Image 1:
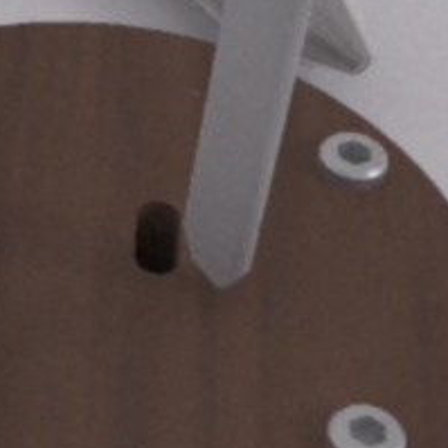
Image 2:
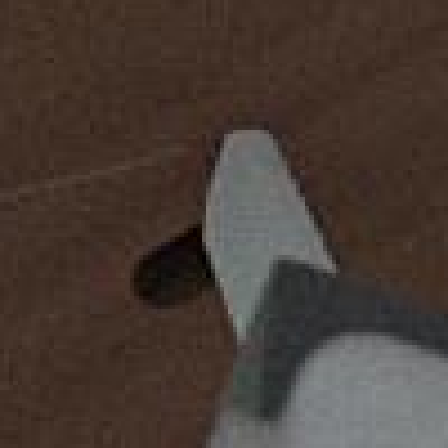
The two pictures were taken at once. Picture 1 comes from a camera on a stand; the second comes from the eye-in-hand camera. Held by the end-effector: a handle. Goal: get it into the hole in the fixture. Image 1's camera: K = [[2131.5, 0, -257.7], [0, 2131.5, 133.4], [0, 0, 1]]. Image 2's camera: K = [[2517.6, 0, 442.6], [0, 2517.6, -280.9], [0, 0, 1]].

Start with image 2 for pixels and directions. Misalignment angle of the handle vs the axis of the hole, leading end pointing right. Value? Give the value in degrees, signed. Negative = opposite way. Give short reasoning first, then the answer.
Leading end at (229, 167)
10 mm back along its center line: (255, 230)
If it were straight, that would be at (235, 238)
The difference has a component of 20.3 px right
At about 17.15 px/mm, that's 20.3 / 17.15 = 1.2 mm
Its back end leans asin(1.2 / 10) = 7° that way, so its leading end points left
=> -7
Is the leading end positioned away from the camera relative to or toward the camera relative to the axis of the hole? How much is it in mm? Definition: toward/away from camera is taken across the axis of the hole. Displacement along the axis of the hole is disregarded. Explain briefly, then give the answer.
Image 2: leading end at (229, 167), hole at (203, 256)
Image 1: leading end at (211, 269), hole at (157, 237)
Let g be the gap along the axis, d the offset away from image 2's camera, and s the offset to the right in image 2
s ≈ 2.0 mm
In image 2 it looks -5.3 mm out along the axis: 0.44 g + 0.9 d - 0.01 s = -5.3
In image 1 it looks -2.0 mm out along the axis: 0.7 g + 0.27 d - 0.66 s = -2.0
Solving: g = 1.6 mm, d = -6.6 mm
=> Toward, 6.6 mm
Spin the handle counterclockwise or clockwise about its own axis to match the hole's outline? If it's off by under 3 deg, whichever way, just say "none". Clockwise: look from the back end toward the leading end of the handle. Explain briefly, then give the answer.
Across its leading end, its midline runs from (217, 164) to (241, 170)
Matched to the hole, that would run from (222, 157) to (236, 177)
So it's rolled about 40° counterclockwise
=> Clockwise
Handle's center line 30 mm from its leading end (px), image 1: (255, 60)
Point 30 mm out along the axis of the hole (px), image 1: (202, 1)
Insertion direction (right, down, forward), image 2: [-0.12, -0.25, 0.96]
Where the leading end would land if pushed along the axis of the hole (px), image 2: (228, 157)
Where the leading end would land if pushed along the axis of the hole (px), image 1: (208, 280)
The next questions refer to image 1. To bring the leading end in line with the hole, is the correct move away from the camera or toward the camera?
Away
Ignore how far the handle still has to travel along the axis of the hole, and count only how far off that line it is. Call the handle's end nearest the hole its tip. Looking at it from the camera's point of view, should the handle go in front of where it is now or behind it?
behind
